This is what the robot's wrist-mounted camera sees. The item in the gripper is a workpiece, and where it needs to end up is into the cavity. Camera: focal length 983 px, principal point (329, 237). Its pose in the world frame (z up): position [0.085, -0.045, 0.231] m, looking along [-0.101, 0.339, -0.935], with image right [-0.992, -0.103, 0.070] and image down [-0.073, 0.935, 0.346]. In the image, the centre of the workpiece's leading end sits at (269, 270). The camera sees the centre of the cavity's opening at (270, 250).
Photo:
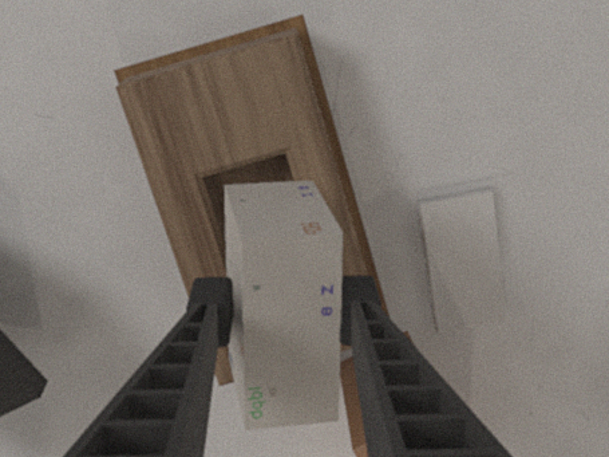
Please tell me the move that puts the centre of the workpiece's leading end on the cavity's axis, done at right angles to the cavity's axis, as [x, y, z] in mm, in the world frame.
[-0.1, 0.0, 0.0]

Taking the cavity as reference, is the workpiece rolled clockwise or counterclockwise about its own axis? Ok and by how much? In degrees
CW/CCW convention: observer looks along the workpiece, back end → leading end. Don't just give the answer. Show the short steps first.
Across its leading end, its midline runs from (226, 273) to (311, 268)
Matched to the cavity, that would run from (228, 284) to (310, 257)
So it's rolled about 16° clockwise
So: 16 degrees clockwise

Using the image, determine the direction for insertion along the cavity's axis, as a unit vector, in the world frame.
[-0.03, 0.07, -1.00]

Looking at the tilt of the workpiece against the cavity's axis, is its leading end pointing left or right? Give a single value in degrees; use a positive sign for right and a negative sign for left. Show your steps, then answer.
Leading end at (269, 270)
20 mm back along its center line: (284, 311)
If it were straight, that would be at (268, 302)
The difference has a component of 16.3 px right
At about 5.16 px/mm, that's 16.3 / 5.16 = 3.2 mm
Its back end leans asin(3.2 / 20) = 9° that way, so its leading end points left
So: -9

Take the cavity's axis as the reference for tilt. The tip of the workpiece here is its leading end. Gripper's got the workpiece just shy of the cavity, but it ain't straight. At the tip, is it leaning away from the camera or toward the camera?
Toward

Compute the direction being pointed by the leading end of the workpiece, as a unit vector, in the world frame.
[0.13, -0.02, -0.99]
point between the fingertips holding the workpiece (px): (284, 296)
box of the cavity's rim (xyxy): [201, 154, 336, 342]
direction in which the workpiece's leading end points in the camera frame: [-0.20, -0.37, 0.91]
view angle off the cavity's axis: 17 degrees
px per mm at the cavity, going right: 4.4
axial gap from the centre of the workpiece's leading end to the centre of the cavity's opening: 14.8 mm
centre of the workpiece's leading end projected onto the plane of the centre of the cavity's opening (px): (270, 251)
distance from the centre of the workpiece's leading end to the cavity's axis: 0.1 mm
